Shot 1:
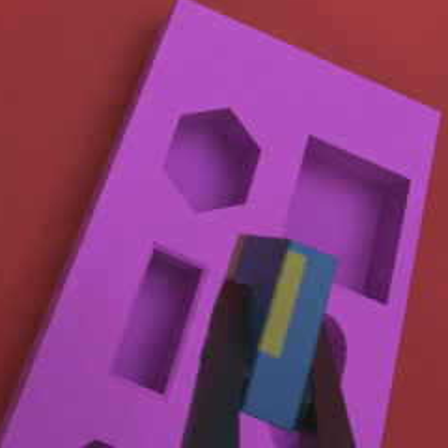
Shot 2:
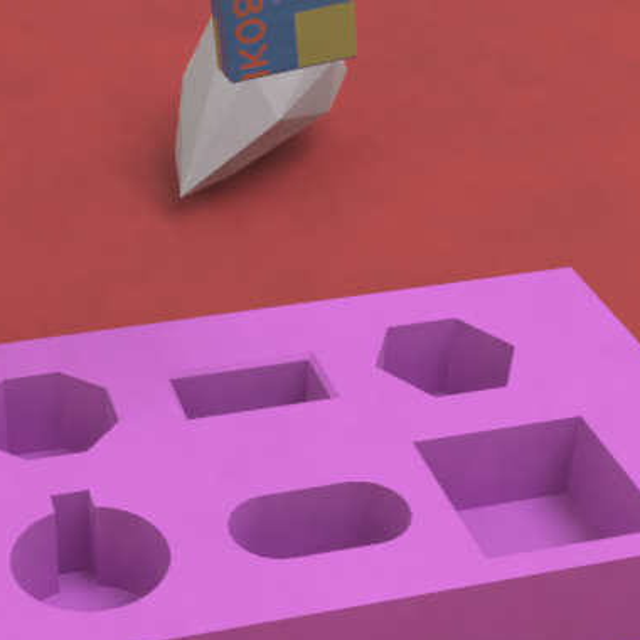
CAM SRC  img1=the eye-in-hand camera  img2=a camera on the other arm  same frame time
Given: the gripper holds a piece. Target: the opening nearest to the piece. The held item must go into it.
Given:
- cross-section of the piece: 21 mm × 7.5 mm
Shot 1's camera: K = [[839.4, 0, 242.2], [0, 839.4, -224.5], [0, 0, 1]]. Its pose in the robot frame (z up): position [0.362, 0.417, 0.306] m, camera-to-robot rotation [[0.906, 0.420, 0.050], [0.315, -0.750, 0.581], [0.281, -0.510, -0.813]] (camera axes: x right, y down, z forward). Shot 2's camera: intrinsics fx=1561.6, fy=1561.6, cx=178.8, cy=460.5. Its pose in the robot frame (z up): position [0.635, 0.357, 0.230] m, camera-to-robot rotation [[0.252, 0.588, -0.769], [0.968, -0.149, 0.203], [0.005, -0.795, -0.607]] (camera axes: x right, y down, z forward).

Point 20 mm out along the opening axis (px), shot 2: (253, 290)

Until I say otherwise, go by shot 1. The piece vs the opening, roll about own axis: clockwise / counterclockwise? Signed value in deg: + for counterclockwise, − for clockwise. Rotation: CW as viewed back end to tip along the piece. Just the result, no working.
0

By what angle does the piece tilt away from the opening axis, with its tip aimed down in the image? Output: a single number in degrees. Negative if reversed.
-4

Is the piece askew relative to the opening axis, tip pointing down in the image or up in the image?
Up
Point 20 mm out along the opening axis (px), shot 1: (177, 320)
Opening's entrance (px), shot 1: (159, 319)
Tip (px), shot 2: (287, 63)
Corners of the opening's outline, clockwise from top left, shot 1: (155, 247), (204, 269), (164, 395), (111, 373)
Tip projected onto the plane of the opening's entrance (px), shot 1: (168, 302)
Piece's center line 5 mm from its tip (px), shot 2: (284, 33)

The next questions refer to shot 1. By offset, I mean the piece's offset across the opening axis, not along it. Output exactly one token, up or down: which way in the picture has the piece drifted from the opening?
up

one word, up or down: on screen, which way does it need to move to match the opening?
down
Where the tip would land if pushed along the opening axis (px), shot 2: (271, 383)
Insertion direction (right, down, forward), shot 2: [0.00, 0.79, 0.61]
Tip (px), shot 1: (237, 301)
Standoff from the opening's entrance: 62 mm
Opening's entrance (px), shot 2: (250, 384)

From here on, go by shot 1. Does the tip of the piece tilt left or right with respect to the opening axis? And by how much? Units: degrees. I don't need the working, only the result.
Right, 7 deg

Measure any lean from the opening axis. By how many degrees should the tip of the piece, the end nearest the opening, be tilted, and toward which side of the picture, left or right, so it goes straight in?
7° to the left
